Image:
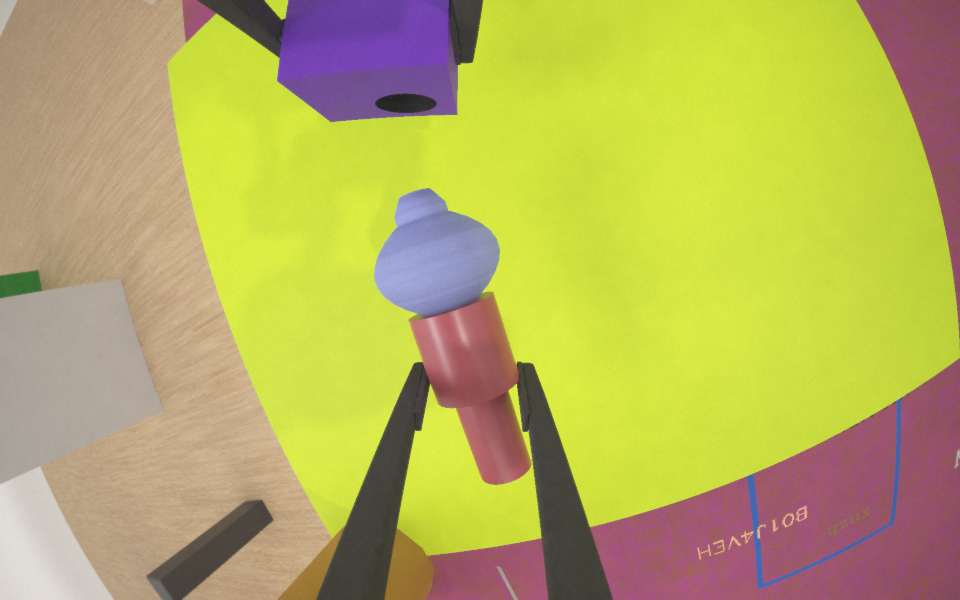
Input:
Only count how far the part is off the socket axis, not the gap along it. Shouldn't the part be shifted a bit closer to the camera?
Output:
Yes
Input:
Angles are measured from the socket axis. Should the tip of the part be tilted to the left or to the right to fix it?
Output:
The tip should be tilted to the right.
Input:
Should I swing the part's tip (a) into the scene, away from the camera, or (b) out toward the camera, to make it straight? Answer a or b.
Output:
b
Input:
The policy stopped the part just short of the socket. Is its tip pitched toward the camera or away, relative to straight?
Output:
Its tip is pitched away from the camera.
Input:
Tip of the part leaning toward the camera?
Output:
No
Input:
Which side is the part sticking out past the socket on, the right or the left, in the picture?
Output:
right
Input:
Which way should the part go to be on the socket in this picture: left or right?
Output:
left
